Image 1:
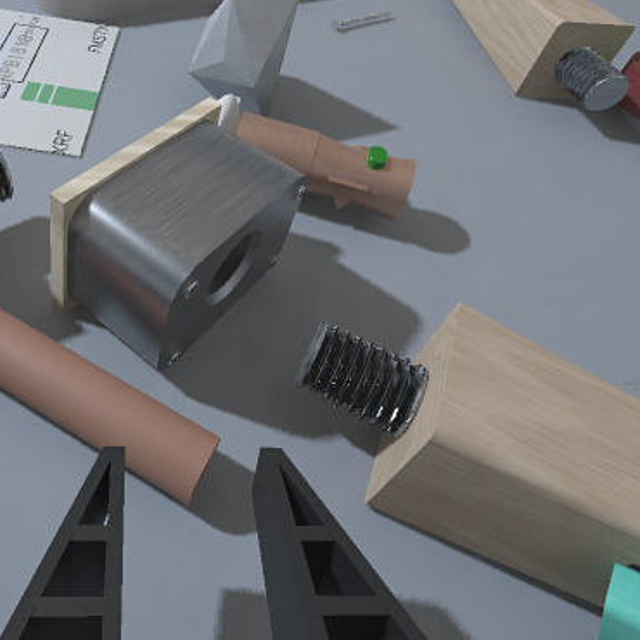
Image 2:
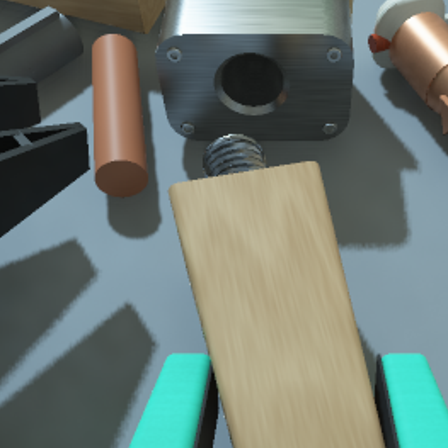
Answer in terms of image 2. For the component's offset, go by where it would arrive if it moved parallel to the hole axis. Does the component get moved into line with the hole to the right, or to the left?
right

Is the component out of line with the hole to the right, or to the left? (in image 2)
left

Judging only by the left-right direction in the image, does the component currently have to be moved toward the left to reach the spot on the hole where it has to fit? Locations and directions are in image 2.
No

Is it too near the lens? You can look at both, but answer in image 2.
No

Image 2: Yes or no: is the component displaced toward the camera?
No

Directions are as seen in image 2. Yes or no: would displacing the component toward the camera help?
Yes

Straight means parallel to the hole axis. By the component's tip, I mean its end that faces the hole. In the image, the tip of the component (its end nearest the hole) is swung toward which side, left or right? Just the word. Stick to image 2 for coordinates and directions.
left

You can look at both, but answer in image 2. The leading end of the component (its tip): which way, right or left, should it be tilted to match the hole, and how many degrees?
Right, 13°

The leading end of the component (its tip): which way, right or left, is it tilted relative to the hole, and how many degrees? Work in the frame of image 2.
Left, 13°
